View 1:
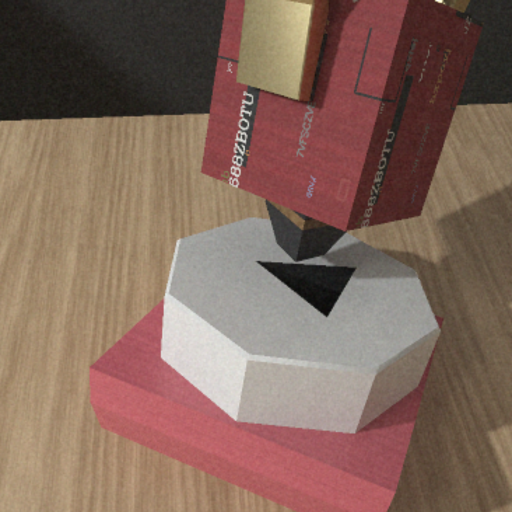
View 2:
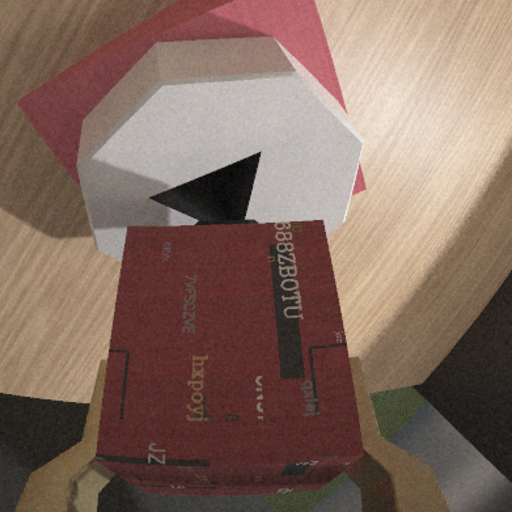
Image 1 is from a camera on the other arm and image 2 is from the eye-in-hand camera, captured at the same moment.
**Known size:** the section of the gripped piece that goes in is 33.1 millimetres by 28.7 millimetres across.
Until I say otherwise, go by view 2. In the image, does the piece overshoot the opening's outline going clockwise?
Yes.
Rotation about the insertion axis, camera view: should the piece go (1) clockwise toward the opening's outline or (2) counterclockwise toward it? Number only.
2
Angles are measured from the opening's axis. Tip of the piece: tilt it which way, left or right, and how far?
9.6° to the left
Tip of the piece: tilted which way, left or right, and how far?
9.6° to the right
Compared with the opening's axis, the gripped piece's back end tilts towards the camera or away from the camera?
away
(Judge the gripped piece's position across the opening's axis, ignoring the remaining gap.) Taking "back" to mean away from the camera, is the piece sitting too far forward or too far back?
too far back
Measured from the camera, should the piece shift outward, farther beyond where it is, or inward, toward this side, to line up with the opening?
Inward
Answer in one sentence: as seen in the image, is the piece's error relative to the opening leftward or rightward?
Its error is rightward.
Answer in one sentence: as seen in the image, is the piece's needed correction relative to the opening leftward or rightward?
Its needed correction is leftward.
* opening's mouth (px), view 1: [313, 280]
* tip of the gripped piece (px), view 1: [299, 253]
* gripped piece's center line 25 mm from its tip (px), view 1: [315, 183]
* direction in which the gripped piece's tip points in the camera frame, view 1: [-0.20, 0.87, 0.46]
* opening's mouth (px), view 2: [217, 198]
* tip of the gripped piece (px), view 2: [226, 229]
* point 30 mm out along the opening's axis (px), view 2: [233, 268]
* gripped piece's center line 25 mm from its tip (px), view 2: [228, 295]
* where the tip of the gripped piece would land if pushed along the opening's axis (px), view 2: [222, 213]
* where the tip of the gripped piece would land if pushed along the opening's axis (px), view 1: [294, 273]
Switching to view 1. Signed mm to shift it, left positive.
-7 mm
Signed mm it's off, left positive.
7 mm
